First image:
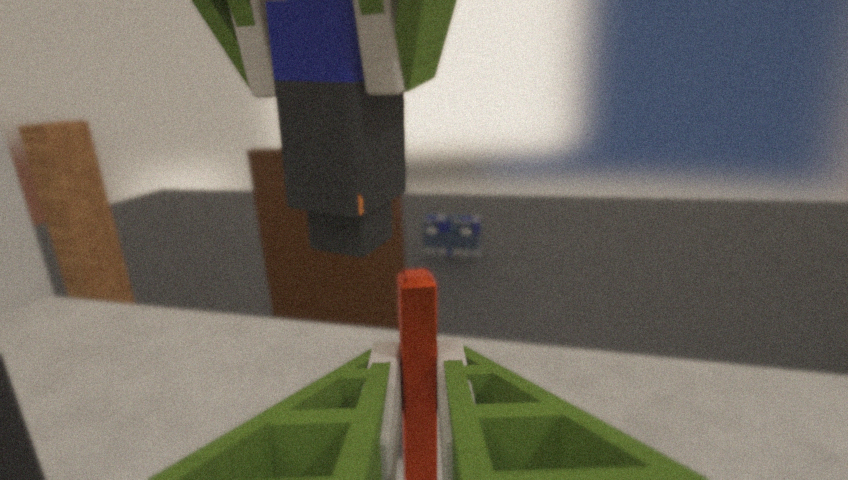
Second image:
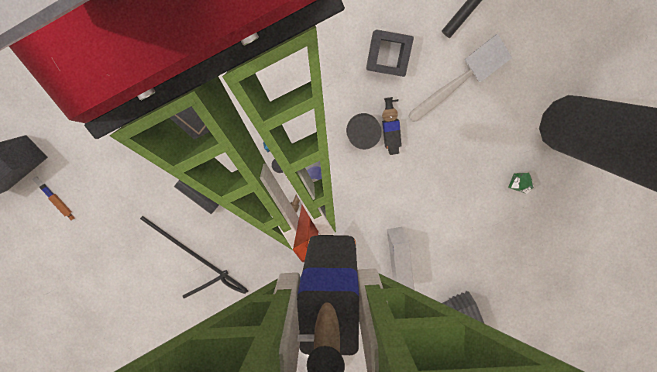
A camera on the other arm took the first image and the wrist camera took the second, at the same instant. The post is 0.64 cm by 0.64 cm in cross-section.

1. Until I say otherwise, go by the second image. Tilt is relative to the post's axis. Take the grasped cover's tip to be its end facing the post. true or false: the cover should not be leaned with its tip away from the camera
true
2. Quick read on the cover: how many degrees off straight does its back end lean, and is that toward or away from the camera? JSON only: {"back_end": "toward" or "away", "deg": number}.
{"back_end": "toward", "deg": 2}
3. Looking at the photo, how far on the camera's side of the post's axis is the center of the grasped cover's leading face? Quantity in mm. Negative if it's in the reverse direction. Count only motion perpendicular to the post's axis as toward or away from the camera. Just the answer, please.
5.6
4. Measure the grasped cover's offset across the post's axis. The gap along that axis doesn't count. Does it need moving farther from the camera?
Yes.
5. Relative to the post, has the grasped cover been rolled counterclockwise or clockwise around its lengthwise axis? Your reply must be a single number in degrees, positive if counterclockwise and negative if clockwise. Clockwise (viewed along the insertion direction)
-33
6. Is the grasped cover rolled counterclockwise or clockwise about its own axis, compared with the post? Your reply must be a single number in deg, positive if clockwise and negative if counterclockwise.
33
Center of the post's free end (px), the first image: (416, 273)
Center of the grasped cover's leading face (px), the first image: (352, 242)
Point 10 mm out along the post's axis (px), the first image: (415, 218)
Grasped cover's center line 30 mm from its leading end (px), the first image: (341, 56)
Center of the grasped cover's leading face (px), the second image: (333, 249)
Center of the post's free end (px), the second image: (304, 253)
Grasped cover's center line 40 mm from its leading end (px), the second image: (327, 332)
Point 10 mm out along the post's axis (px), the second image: (302, 269)
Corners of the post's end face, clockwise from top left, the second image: (294, 251), (306, 244), (314, 255), (302, 262)
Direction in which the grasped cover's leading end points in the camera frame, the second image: [0.04, -0.30, 0.95]
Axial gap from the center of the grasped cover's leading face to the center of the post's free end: 5.9 mm
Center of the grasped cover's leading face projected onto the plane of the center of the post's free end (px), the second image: (333, 240)
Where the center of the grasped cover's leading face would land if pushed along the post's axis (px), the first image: (354, 274)
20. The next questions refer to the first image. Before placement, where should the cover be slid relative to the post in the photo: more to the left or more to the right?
It should be slid more to the right.
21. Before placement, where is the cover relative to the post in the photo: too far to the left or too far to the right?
It's too far to the left.
